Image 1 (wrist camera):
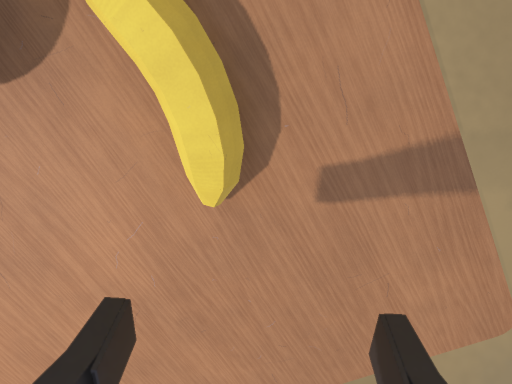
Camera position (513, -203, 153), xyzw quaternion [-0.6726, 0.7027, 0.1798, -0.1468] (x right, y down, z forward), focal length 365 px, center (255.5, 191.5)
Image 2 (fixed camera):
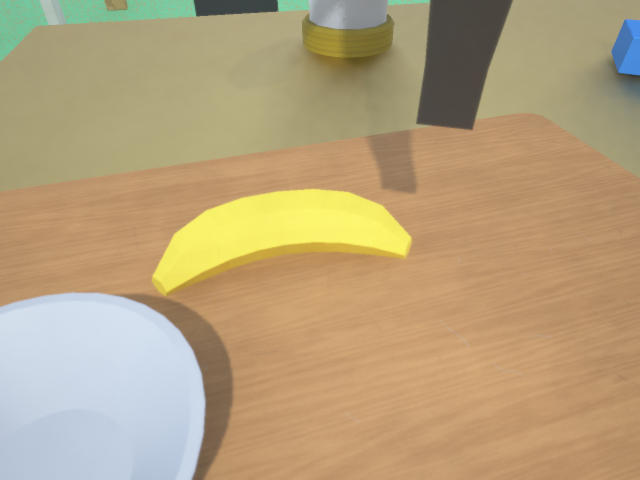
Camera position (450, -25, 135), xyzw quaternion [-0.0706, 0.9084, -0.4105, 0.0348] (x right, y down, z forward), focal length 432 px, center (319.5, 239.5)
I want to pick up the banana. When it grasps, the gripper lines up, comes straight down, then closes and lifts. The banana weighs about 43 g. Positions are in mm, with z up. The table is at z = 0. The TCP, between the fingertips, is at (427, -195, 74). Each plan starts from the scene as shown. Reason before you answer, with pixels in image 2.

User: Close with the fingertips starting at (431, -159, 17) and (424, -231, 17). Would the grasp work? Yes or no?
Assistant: Open fingertips: (418, 247) and (430, 158)
Their height above the table: 17 mm
Way in: clear.
Between the pads: nothing. They close 4 mm short of it.
Answer: No

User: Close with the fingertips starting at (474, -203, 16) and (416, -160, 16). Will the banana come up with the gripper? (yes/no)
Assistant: Open fingertips: (329, 182) and (455, 252)
Their height above the table: 16 mm
Way in: clear.
The fingers overlap it by 8 mm from their tips.
They meet a corner or a slope.
That's too steep for friction to hold.
Answer: no

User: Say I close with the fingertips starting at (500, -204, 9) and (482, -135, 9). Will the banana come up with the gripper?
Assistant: Open fingertips: (280, 187) and (283, 291)
Their height above the table: 9 mm
Way in: clear.
The fingers overlap it by 16 mm from their tips.
Width at the pads: 30 mm
Once gripped, the pads press on it about 5° from head-on.
Weight: about 43 g
Center of mass: (282, 231), 4 mm horizontally from the middle of where it's gripped
The pads can hold that.
Answer: Yes
